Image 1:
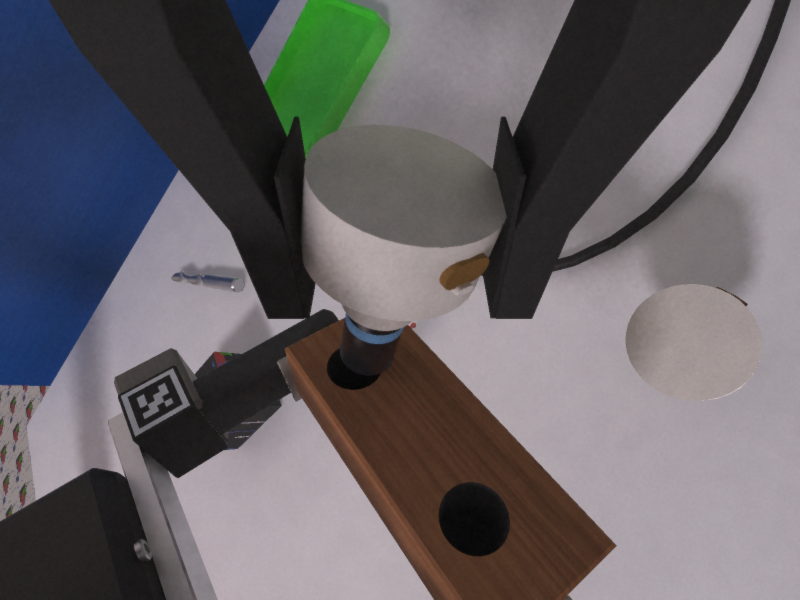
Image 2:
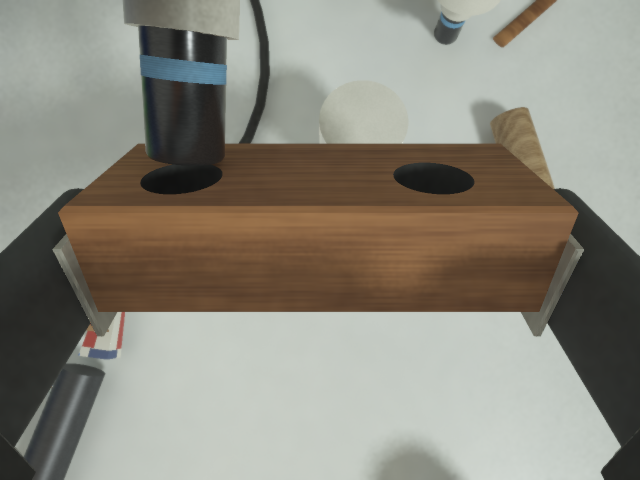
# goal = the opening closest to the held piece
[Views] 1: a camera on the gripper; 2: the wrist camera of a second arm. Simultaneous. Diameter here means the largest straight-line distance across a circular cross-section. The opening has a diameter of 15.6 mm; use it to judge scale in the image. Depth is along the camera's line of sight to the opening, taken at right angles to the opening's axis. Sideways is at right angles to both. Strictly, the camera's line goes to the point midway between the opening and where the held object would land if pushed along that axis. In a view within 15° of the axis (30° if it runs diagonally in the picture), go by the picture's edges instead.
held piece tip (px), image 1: (366, 353)
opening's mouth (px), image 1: (354, 365)
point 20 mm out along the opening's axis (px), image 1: (349, 318)
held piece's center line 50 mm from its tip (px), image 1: (402, 208)
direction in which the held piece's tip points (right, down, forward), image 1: [-0.19, 0.67, 0.72]
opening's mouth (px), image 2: (182, 177)
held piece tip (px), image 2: (186, 156)
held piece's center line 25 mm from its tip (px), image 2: (183, 16)
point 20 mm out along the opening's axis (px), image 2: (160, 68)
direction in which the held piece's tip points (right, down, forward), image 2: [-0.11, 0.91, 0.39]
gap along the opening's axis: 2.7 mm
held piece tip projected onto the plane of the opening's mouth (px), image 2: (188, 169)
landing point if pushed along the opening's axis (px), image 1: (367, 359)
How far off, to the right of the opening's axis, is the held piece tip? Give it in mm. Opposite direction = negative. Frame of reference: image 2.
+1.5
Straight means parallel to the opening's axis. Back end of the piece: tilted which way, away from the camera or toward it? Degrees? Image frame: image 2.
Away from the camera, 6°
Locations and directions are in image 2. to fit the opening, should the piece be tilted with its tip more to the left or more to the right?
right
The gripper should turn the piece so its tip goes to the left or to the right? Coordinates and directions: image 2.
So the tip goes to the right.
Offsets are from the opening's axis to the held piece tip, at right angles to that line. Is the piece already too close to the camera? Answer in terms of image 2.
No
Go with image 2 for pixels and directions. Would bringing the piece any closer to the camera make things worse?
No
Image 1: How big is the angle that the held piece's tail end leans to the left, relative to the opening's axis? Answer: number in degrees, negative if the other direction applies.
-11
